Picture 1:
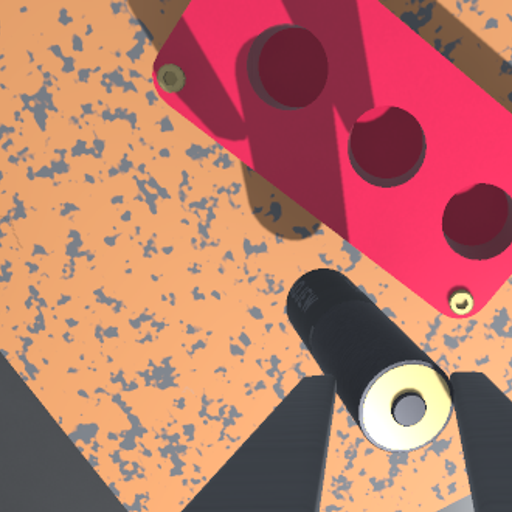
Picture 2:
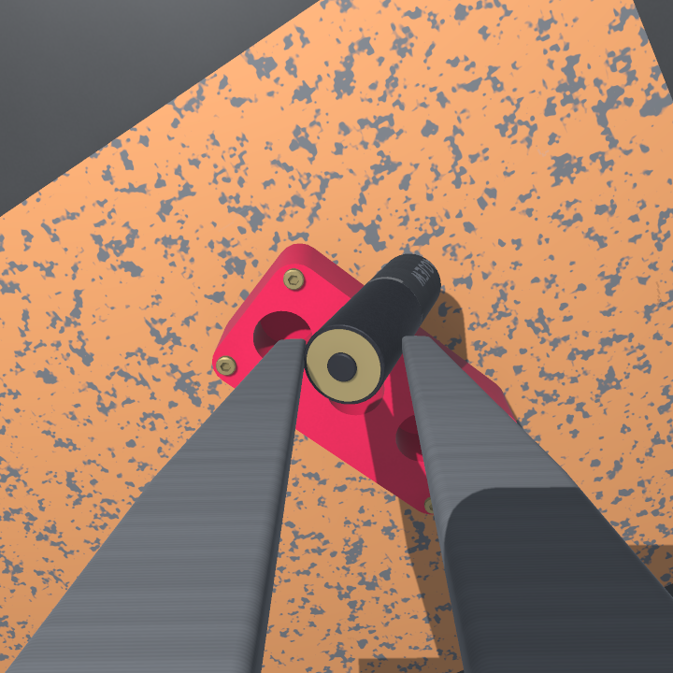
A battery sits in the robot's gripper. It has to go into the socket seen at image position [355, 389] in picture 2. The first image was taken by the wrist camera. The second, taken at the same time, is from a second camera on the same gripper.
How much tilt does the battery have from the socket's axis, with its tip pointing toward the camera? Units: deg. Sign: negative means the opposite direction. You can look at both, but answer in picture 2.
-4
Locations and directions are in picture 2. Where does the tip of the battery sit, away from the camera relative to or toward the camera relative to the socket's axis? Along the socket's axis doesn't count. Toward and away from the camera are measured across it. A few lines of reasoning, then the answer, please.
Tip at (410, 283), socket at (355, 389)
Gap along the axis ≈ 3.8 mm
Pushed straight in, it lands at (409, 279)
Its miss has a component of 102.6 px toward the camera
Scale that way ≈ 2.95 px/mm
Offset = 102.6 / 2.95 = 34.8 mm
Final answer: toward
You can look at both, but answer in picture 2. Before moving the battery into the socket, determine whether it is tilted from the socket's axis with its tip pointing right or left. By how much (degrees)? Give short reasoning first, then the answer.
Tip at (410, 283)
50 mm back along its center line: (362, 341)
If it were straight, that would be at (429, 352)
The difference has a component of 64.8 px left
At about 4.36 px/mm, that's 64.8 / 4.36 = 14.9 mm
Its tail end leans asin(14.9 / 50) = 17° that way, so its tip points right
Final answer: right, 17°
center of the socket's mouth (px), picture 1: (386, 147)
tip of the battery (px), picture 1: (321, 303)
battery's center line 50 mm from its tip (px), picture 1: (382, 377)
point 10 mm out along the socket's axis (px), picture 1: (386, 151)
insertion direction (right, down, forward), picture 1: [0.02, -0.35, 0.94]
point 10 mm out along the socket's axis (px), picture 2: (355, 404)
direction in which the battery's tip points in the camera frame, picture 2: [0.32, -0.34, 0.89]
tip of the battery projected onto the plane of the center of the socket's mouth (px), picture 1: (322, 299)
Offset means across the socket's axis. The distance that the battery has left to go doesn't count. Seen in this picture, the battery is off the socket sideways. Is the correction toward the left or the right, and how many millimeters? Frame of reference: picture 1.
Toward the right, 15.9 mm
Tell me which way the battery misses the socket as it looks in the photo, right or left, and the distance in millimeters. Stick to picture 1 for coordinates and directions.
Left, 15.9 millimeters
